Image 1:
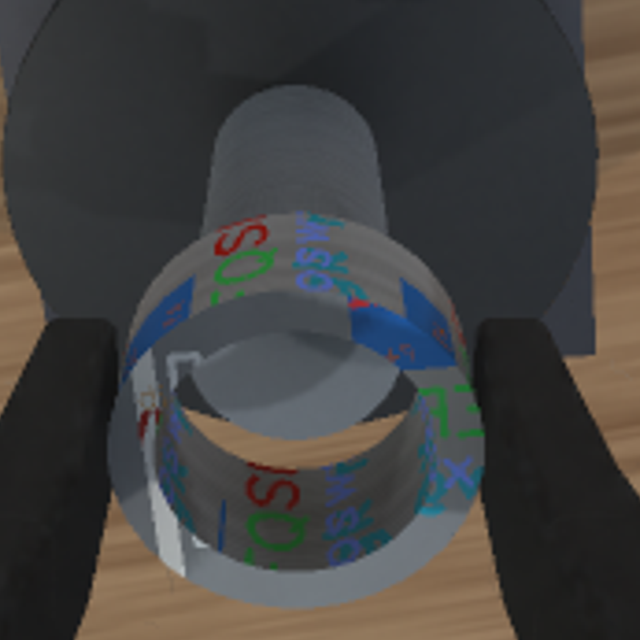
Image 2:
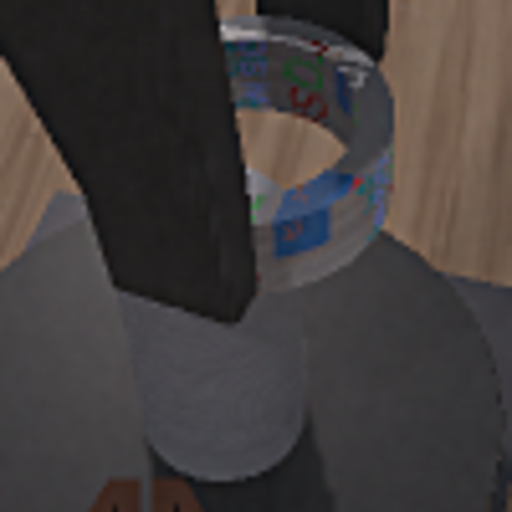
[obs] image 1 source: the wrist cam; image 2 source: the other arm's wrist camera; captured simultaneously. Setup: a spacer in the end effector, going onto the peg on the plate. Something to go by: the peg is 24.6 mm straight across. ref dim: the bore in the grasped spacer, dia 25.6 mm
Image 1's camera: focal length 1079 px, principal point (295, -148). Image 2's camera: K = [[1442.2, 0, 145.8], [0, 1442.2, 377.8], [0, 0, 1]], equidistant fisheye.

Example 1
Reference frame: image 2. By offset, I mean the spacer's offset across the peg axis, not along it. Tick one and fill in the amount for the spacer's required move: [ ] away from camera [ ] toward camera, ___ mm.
Away from camera, 3.8 mm
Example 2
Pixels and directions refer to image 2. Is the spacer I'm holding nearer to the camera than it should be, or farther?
It's nearer than it should be.
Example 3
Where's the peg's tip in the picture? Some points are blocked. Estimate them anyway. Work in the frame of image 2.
(202, 231)
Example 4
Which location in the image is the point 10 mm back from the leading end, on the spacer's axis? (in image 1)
(295, 437)
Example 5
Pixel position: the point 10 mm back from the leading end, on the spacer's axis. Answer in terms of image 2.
(246, 126)
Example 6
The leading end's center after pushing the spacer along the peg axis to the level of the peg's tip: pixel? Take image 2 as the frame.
(256, 248)
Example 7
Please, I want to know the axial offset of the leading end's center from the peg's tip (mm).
11.9
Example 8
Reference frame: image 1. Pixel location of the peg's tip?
(294, 347)
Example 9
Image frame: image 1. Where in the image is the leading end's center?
(295, 362)
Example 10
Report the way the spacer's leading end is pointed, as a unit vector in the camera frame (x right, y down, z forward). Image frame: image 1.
[0.00, -0.23, 0.97]
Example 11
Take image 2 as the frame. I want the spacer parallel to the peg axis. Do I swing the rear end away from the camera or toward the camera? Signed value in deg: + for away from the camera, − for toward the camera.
0
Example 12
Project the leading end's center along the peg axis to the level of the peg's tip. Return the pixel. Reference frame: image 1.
(296, 288)
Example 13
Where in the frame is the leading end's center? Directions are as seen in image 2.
(251, 184)
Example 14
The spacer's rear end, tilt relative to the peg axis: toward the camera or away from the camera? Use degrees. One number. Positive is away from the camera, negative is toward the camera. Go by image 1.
0
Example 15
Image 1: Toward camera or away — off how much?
7.6 mm toward the camera.
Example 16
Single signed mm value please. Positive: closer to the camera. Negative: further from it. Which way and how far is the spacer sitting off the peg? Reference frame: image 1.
7.6
